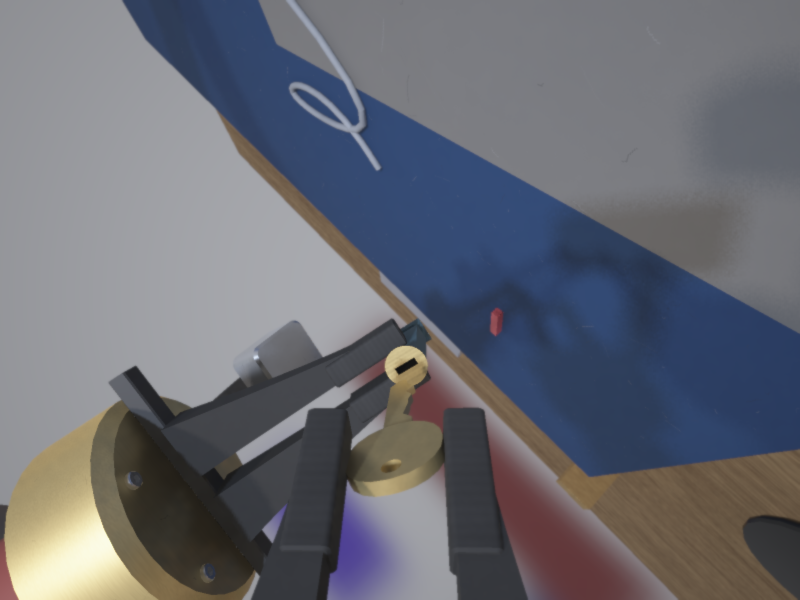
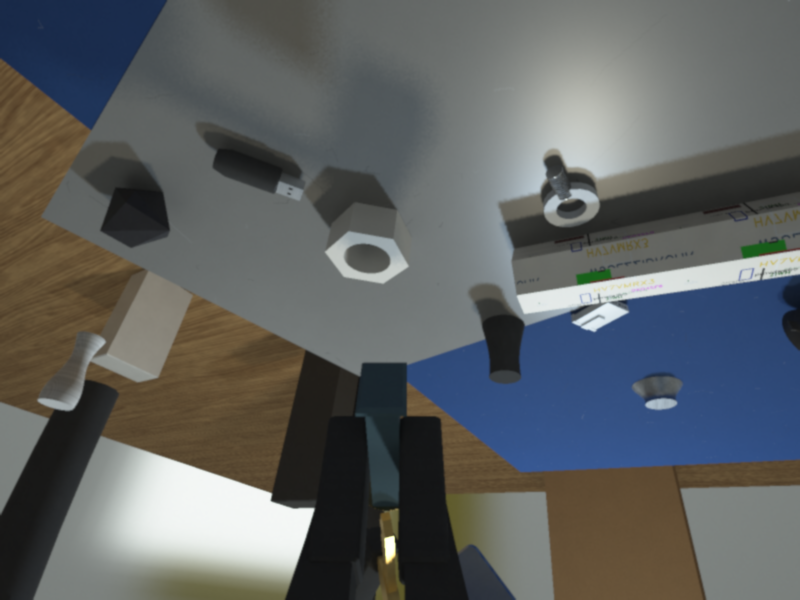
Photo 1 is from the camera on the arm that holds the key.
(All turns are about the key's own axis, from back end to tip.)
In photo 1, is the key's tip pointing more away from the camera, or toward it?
away

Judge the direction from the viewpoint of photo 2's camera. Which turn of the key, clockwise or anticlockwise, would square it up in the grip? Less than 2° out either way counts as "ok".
anticlockwise

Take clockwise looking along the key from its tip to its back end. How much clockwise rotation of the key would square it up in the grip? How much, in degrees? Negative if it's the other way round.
-16

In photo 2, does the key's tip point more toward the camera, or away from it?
toward
